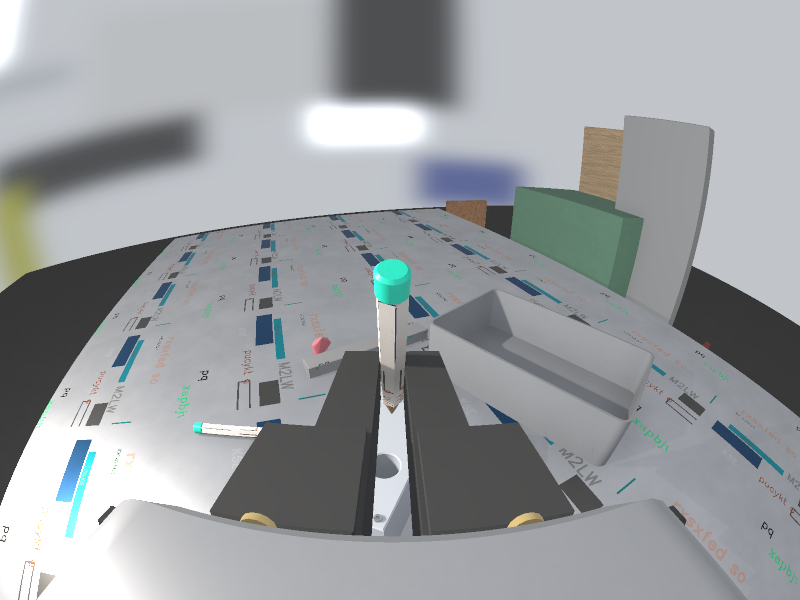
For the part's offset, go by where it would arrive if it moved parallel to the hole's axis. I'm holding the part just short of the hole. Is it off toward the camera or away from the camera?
It's off away from the camera.
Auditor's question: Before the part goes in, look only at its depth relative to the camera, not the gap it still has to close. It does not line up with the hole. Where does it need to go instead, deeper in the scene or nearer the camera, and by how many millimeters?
Nearer the camera, 3.9 mm
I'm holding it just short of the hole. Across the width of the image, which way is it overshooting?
To the right.
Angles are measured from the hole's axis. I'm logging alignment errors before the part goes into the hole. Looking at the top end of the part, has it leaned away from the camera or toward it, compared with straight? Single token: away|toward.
toward
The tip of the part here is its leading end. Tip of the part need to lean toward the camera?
Yes
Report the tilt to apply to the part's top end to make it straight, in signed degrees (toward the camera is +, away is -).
-21°
